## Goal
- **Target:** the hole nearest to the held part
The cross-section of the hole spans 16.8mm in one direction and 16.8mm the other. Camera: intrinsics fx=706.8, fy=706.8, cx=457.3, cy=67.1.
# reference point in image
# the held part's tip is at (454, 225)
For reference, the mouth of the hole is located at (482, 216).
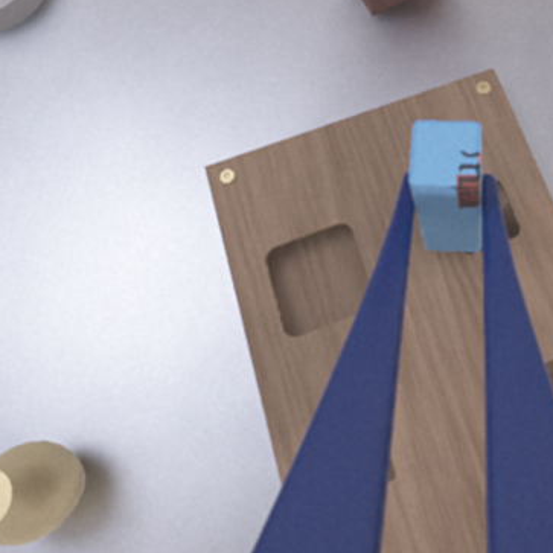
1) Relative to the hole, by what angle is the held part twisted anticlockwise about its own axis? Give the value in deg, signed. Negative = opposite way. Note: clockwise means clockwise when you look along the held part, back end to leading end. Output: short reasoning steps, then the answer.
Across its leading end, its midline runs from (430, 224) to (477, 225)
Matched to the hole, that would run from (431, 233) to (476, 216)
So it's rolled about 23° clockwise
Final answer: -23
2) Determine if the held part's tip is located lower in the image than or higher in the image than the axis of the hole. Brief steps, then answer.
Leading end at (454, 225), hole at (482, 216)
Gap along the axis ≈ 1.0 mm
Pushed straight in, it lands at (454, 226)
Its miss has a component of 10.1 px toward the bottom of the picture
Scale that way ≈ 3.73 px/mm
Offset = 10.1 / 3.73 = 2.7 mm
Final answer: lower
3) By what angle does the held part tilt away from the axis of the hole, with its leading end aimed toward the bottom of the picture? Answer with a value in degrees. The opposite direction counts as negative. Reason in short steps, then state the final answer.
Leading end at (454, 225)
30 mm back along its center line: (449, 182)
If it were straight, that would be at (456, 194)
The difference has a component of 11.4 px toward the top of the picture
At about 4.29 px/mm, that's 11.4 / 4.29 = 2.7 mm
Its back end leans asin(2.7 / 30) = 5° that way, so its leading end points toward the bottom of the picture
Final answer: +5
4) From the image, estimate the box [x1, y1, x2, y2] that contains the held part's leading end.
[429, 201, 478, 249]
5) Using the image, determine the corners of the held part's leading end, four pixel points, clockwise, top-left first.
(431, 201), (478, 202), (477, 249), (429, 247)
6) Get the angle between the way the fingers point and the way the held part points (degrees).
64
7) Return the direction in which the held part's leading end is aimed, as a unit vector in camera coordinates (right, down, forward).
[0.03, 0.51, 0.86]
